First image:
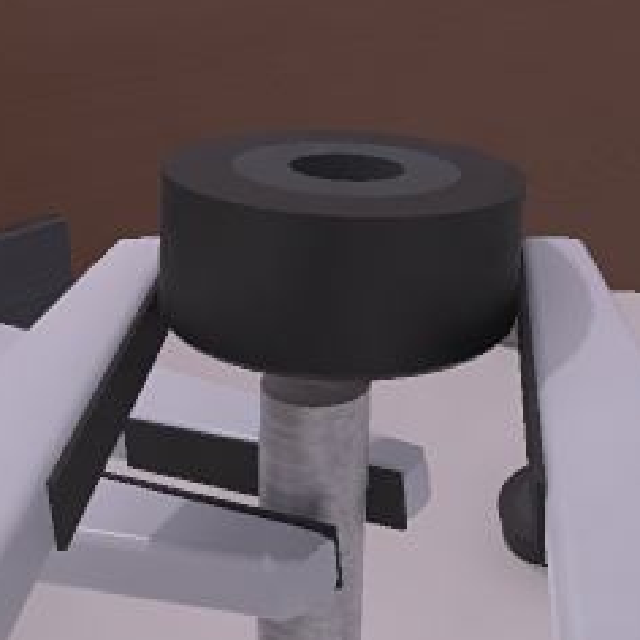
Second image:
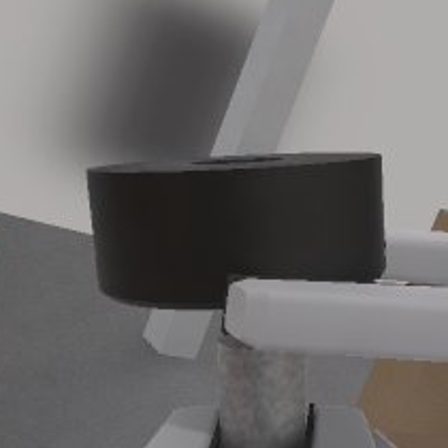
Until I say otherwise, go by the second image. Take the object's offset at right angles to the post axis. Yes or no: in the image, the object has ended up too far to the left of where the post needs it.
Yes

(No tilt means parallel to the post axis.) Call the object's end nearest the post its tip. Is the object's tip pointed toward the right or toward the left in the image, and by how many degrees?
Toward the right, 3°

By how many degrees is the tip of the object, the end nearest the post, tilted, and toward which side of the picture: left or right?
3° to the right

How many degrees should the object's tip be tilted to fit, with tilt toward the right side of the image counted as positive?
-3°

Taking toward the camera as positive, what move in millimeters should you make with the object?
1.3 mm

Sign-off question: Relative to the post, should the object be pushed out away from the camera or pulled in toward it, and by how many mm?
In toward the camera, 1.3 mm
